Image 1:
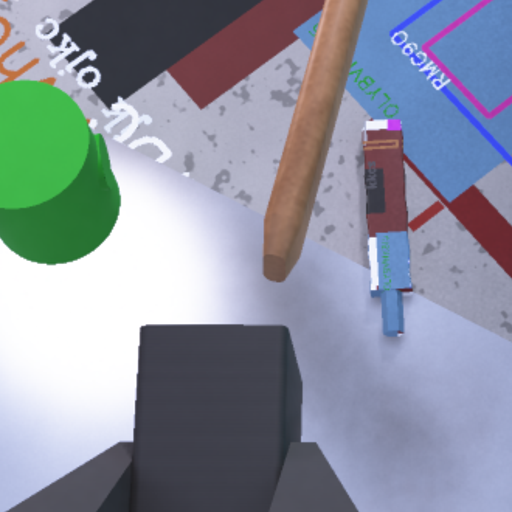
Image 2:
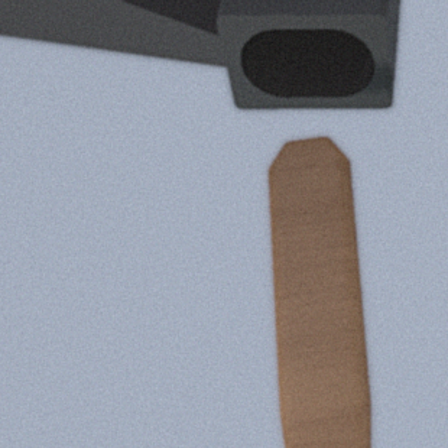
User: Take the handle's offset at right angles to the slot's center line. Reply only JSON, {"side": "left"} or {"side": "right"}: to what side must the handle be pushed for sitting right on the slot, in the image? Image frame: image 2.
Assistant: {"side": "left"}
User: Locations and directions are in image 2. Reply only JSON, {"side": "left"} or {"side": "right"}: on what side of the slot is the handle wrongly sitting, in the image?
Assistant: {"side": "right"}
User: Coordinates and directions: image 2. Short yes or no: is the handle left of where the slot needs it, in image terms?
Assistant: No
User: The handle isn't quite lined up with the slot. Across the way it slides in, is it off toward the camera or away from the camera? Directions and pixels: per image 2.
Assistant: away
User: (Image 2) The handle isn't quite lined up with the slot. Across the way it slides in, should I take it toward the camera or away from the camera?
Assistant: toward
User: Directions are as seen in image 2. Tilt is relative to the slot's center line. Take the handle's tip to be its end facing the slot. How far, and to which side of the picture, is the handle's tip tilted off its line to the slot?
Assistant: 9° to the left
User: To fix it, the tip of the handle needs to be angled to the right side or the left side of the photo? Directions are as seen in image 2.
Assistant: It needs to be angled to the right side.
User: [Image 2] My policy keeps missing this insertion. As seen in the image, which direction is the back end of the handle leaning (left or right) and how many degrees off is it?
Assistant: Right, 9 degrees
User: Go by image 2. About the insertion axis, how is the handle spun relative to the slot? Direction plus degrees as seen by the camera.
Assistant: CCW 5°
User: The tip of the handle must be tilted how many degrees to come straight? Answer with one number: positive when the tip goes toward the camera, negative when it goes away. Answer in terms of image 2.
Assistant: -10°
